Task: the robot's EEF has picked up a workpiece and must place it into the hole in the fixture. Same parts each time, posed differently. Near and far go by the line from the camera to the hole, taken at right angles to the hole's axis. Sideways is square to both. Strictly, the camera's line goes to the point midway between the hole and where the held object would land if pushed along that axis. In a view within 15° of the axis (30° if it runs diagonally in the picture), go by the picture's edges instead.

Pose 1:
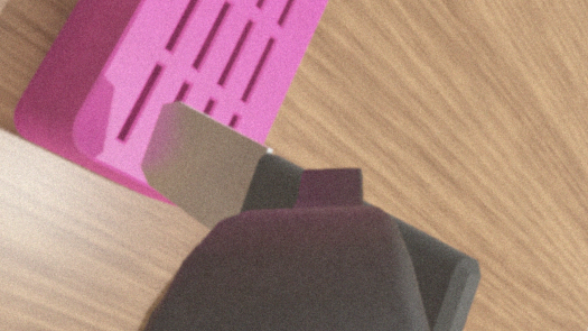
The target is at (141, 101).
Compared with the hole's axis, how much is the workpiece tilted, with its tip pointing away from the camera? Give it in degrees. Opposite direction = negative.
3
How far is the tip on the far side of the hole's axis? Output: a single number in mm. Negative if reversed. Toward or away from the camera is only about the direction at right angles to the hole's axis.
-2.8
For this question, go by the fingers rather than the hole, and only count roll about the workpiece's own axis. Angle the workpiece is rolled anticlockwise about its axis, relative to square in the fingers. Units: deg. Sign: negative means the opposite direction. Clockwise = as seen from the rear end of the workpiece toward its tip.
-24
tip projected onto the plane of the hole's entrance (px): (126, 129)

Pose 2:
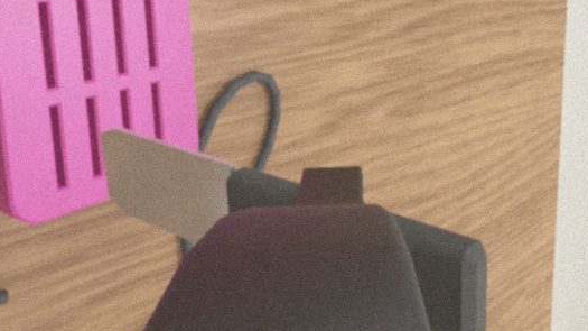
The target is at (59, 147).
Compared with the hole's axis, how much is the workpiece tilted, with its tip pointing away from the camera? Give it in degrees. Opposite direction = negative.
-2
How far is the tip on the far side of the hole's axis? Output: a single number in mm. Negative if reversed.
-3.5
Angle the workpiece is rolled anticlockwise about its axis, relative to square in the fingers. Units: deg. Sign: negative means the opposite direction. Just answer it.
4
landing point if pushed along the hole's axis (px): (48, 146)

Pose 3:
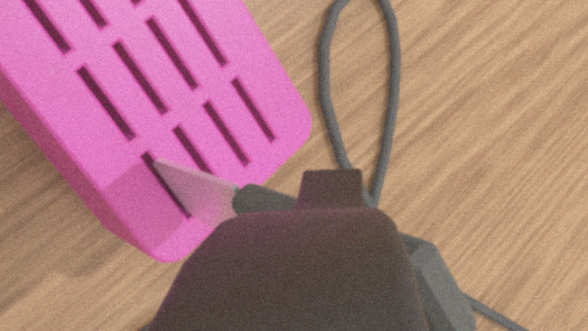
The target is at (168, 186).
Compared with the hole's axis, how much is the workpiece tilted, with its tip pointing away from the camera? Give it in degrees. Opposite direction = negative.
0
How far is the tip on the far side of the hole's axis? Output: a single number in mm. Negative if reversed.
0.1
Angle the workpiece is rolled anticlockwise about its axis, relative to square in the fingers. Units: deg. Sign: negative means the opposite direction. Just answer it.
28
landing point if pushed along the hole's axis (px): (169, 186)

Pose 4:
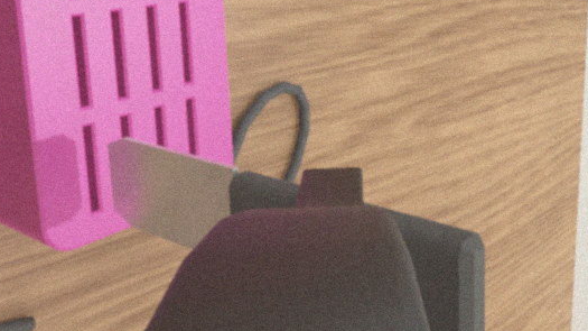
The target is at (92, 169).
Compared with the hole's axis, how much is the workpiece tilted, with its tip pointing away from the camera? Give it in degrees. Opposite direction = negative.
0
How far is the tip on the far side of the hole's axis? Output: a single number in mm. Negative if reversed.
0.0
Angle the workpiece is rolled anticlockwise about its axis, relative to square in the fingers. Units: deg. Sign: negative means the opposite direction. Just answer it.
0
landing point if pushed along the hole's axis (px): (92, 169)

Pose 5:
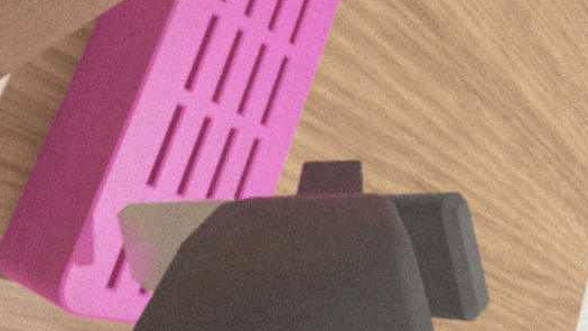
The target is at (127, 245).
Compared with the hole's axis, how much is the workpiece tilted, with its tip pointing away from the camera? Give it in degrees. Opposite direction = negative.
8
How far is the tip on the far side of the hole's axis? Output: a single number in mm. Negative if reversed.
-8.0
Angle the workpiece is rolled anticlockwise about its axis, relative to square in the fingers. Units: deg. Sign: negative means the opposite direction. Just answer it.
0
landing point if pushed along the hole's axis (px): (106, 238)

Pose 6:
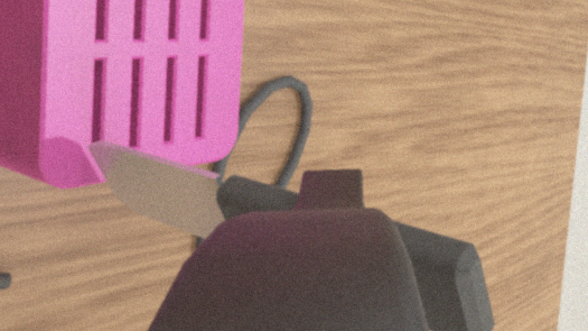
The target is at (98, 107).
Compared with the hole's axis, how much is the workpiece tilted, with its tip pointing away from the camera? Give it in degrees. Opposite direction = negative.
-2
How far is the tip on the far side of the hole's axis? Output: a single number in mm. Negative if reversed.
6.6
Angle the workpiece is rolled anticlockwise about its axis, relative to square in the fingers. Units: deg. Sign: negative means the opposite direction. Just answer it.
23
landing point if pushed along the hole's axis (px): (97, 170)

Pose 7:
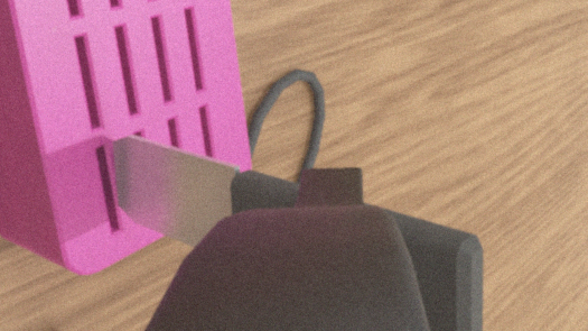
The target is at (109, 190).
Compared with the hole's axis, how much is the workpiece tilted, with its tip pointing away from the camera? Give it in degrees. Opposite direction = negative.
1
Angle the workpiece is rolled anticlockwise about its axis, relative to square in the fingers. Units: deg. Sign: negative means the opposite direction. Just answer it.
0
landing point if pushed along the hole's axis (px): (116, 173)
